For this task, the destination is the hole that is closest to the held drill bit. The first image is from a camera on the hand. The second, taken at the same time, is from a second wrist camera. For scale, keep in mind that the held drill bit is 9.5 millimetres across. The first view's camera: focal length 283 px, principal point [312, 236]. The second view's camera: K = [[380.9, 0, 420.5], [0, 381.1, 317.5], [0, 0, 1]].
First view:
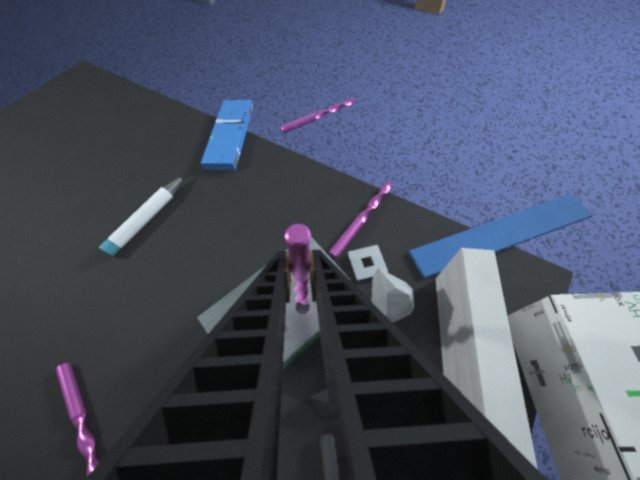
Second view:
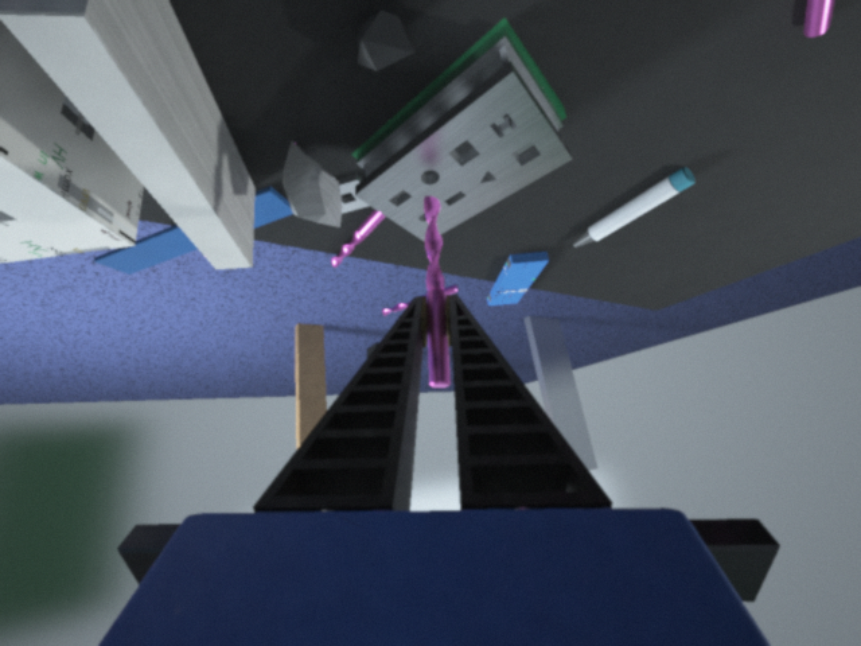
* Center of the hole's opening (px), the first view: [302, 306]
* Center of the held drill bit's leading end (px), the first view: [301, 300]
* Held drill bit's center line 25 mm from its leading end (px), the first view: [301, 290]
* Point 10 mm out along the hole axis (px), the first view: [302, 304]
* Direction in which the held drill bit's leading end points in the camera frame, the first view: [-0.02, 0.44, 0.90]
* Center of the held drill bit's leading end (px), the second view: [431, 199]
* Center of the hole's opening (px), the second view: [430, 177]
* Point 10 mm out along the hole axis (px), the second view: [431, 191]
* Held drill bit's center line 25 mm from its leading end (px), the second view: [433, 237]
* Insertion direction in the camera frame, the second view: [-0.03, -0.90, 0.43]
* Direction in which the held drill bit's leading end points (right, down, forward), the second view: [-0.02, -0.92, 0.39]
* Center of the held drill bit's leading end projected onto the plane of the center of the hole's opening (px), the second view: [430, 180]
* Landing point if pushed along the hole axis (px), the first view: [302, 303]

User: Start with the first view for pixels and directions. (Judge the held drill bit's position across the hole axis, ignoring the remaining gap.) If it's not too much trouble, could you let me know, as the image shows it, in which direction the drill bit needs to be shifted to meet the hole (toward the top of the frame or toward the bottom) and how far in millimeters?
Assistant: Toward the bottom of the frame, 2 mm

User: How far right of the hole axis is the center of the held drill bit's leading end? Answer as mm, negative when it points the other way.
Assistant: 0

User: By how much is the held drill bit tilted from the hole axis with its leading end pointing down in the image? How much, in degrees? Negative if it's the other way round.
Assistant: 2.8

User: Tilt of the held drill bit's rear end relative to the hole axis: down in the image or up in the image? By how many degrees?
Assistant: 2.8° up

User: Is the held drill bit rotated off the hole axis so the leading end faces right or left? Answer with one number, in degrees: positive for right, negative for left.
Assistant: -0.6
